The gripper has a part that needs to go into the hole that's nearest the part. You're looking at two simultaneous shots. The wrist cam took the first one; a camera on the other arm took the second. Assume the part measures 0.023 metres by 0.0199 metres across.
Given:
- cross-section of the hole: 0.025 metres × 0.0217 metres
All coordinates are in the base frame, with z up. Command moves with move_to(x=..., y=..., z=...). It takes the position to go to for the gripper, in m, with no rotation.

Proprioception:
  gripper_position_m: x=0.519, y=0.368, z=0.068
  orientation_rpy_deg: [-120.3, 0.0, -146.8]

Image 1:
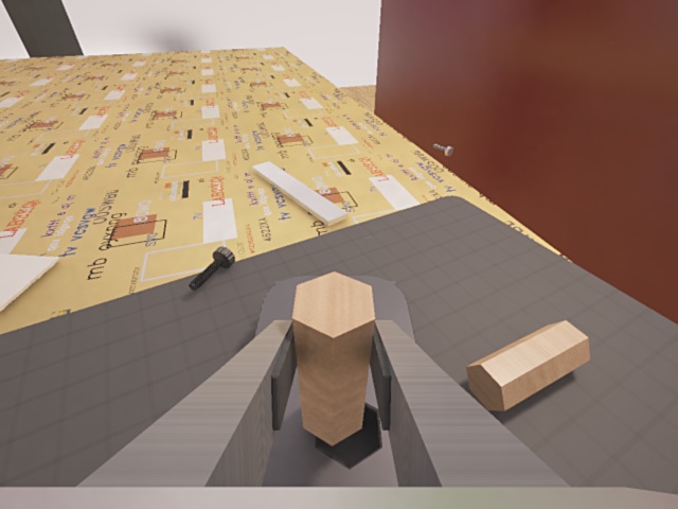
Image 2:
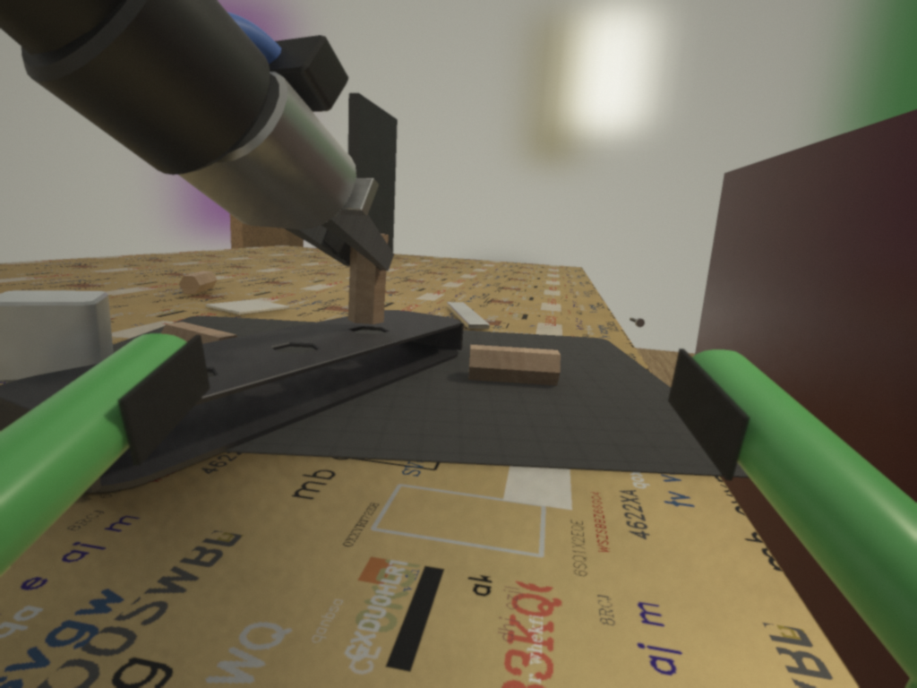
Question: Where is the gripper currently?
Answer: x=0.519, y=0.368, z=0.068
